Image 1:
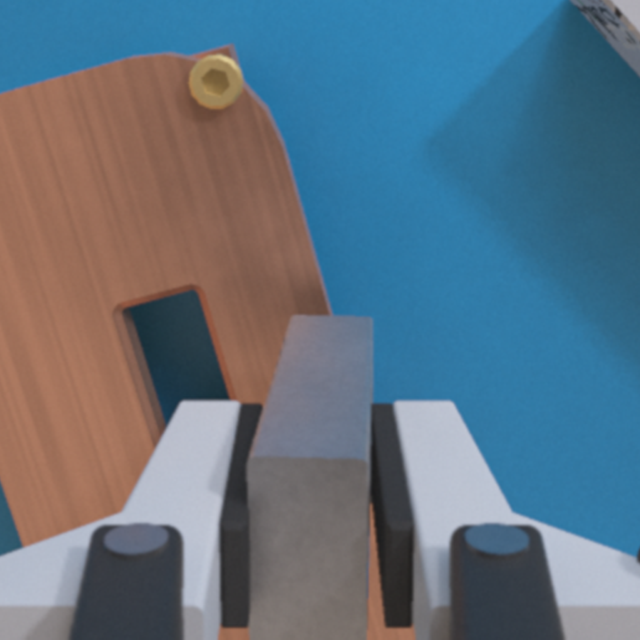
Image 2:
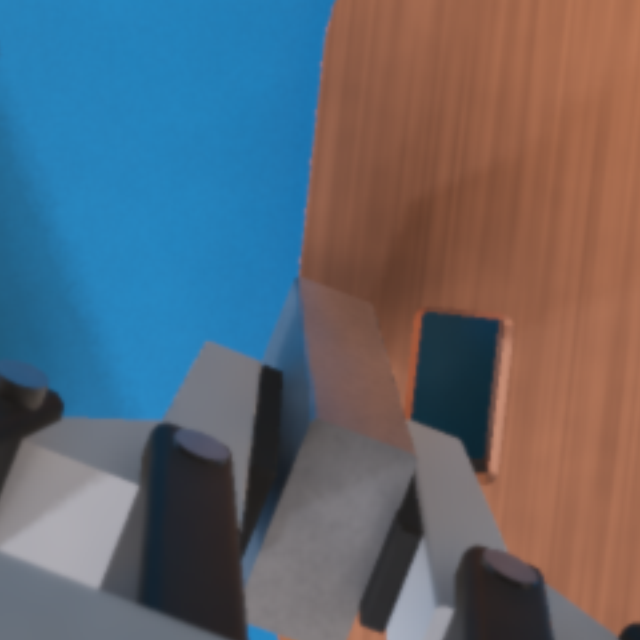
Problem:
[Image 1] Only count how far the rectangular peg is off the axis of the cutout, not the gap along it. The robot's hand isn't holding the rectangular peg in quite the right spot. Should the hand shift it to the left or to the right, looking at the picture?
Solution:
It should shift it to the left.

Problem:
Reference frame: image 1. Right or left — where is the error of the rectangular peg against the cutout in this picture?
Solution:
Right

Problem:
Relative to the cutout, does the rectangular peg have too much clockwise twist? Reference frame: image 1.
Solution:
Yes.

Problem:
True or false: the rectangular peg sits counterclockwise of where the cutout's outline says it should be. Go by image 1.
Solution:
False.

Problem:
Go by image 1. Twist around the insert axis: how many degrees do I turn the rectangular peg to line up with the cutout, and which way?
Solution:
15.3°, counterclockwise

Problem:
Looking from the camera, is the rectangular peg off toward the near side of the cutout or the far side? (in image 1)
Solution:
Near side

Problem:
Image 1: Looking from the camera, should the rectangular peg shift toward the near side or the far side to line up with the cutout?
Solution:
Far side

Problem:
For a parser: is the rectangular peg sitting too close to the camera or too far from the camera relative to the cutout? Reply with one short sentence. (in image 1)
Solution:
It is too close to the camera.

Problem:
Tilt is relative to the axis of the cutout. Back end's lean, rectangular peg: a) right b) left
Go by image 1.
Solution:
b

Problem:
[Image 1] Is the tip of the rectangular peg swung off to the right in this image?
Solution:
Yes.

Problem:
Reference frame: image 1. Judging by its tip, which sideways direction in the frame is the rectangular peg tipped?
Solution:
Right
